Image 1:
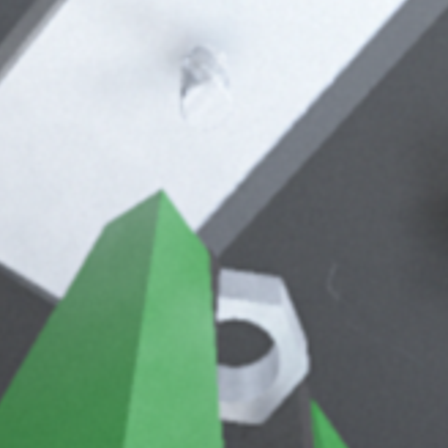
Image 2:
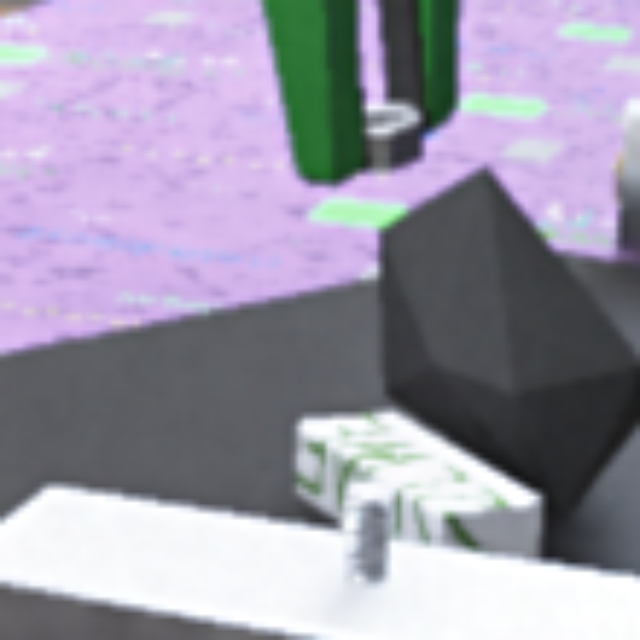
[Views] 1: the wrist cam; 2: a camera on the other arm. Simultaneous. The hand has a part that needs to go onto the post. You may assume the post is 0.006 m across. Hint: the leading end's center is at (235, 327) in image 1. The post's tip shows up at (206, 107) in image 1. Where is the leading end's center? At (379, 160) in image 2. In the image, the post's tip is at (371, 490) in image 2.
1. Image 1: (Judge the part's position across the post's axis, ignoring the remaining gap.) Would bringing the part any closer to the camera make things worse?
Yes

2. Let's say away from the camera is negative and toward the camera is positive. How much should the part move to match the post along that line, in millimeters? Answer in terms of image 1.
-1.0 mm

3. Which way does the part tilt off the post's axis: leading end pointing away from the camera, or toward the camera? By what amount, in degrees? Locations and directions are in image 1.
11° away

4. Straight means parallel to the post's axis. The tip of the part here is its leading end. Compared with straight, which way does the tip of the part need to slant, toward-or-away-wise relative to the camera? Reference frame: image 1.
Toward the camera

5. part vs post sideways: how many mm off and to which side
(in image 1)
1.7 mm, right

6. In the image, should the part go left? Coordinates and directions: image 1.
Yes
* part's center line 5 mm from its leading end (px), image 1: (234, 360)
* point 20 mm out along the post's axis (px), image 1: (209, 202)
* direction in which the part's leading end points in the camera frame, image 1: [-0.03, -0.19, 0.98]
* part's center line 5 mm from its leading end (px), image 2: (375, 119)
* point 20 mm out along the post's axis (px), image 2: (381, 330)
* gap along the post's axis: 40.2 mm
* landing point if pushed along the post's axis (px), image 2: (358, 486)
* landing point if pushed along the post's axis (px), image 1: (221, 99)

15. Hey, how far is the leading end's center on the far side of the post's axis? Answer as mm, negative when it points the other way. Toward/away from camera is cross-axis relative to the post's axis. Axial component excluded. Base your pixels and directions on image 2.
1.1
